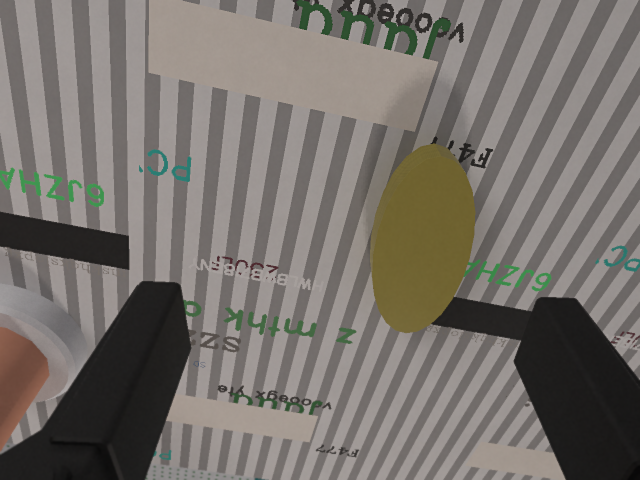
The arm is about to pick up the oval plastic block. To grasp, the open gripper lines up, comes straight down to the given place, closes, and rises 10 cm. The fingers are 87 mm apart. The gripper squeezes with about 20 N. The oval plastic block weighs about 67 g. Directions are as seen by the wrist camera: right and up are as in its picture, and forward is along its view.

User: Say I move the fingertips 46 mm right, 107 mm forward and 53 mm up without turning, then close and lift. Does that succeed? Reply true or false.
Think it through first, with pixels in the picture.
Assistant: Open fingertips: [343, 173] and [519, 180]
Their height above the table: 10 mm
Way in: clear.
The fingers overlap it by 7 mm from their tips.
Width at the pads: 41 mm
Once gripped, the pads press on it about 20° from head-on.
Weight: about 67 g
Center of mass: [418, 247], 42 mm horizontally from the middle of where it's gripped
The pads can hold that.
Answer: true

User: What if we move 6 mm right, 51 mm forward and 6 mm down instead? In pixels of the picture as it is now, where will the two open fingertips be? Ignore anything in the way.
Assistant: [242, 311] and [477, 320]

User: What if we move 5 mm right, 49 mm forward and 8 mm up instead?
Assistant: [239, 273] and [477, 282]
